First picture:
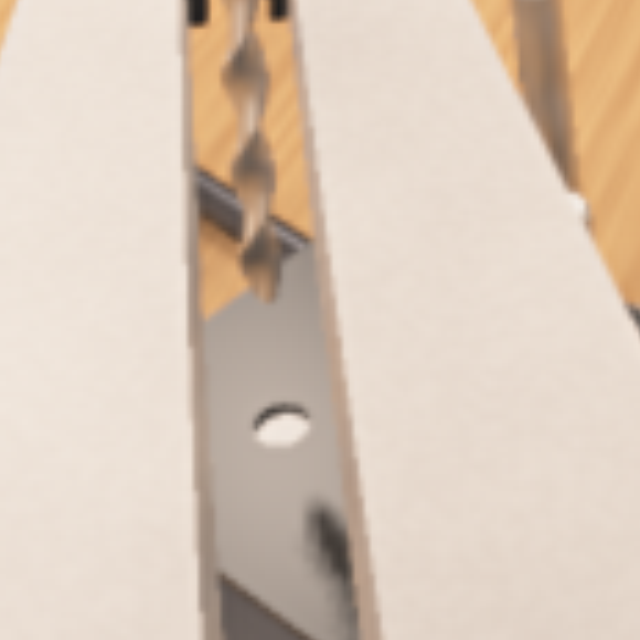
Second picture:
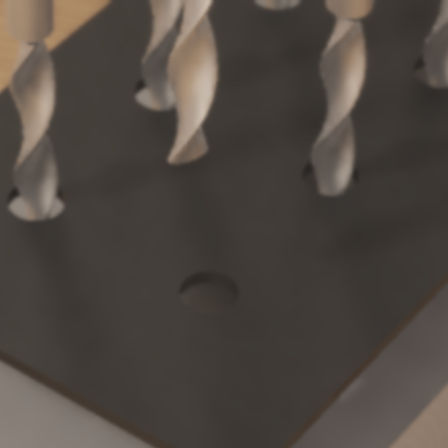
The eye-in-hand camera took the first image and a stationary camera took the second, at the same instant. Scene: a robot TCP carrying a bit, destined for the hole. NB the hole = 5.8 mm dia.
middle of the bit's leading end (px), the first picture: (261, 288)
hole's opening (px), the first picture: (281, 424)
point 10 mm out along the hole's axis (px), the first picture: (264, 355)
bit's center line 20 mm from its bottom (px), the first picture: (248, 130)
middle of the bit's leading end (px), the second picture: (187, 154)
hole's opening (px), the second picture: (209, 292)
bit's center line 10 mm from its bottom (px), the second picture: (193, 54)
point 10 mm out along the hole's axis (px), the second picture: (213, 212)
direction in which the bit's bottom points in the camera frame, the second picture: [-0.05, 0.67, 0.74]
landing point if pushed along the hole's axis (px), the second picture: (182, 288)
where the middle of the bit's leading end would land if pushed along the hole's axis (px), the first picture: (290, 406)
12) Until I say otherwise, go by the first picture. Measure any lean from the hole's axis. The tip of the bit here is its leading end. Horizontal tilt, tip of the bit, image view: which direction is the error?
Left
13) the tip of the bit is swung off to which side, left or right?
left
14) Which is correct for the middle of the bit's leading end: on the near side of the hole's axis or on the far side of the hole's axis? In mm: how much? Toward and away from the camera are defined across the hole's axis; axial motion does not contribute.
2 mm to the far side
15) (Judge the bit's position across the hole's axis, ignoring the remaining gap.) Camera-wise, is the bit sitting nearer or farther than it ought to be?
farther
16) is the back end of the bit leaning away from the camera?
no
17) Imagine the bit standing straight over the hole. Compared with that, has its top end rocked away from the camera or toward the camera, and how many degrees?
Toward the camera, 3 degrees.
